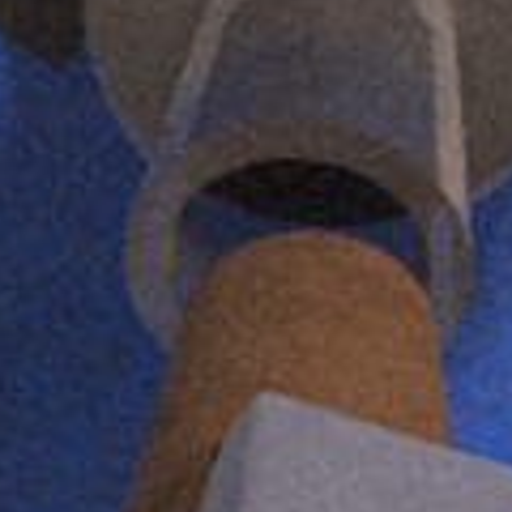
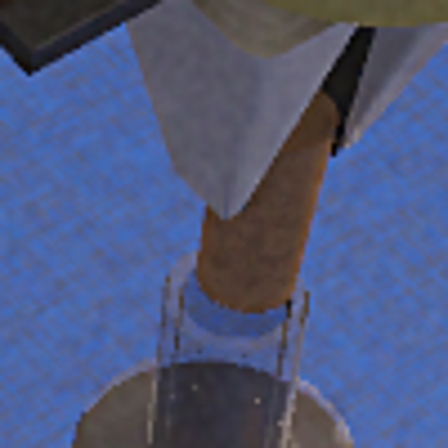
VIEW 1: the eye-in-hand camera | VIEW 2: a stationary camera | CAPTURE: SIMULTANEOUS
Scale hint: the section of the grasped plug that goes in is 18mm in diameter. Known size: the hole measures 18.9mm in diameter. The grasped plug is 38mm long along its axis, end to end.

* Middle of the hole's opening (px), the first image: (296, 273)
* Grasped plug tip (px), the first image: (308, 341)
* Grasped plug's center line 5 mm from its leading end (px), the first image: (305, 384)
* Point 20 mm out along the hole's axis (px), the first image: (268, 463)
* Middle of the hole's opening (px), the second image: (236, 296)
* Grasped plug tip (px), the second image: (245, 276)
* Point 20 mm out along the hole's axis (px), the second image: (247, 217)
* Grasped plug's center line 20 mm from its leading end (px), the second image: (262, 191)
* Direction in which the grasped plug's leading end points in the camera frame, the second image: [-0.05, 0.68, 0.73]
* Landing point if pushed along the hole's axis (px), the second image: (242, 302)
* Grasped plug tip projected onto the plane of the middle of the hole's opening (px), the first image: (315, 284)
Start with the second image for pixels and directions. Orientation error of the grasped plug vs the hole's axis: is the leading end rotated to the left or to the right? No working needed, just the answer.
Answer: Left
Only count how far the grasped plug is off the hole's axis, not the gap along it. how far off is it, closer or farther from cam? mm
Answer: closer, 1.2 mm
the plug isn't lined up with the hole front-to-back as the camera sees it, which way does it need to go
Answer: back, away from the camera
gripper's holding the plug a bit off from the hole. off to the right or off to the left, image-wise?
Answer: to the right
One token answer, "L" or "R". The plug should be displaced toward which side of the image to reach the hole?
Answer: L
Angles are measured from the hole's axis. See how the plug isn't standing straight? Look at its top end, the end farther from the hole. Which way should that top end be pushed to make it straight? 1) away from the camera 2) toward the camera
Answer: 2
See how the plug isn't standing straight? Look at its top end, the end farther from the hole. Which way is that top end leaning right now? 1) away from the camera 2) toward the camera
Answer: 1
